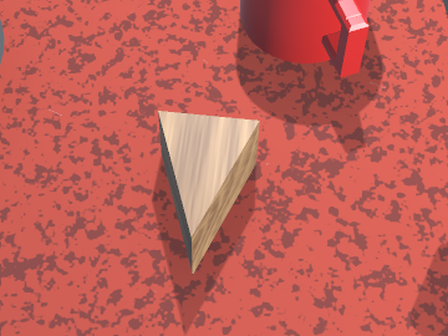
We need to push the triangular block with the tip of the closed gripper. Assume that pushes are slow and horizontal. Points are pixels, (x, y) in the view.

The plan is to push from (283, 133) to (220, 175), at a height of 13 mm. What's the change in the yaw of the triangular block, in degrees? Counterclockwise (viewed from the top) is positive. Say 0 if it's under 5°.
0

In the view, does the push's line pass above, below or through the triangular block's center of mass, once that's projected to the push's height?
Through it

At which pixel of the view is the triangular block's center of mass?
(203, 175)
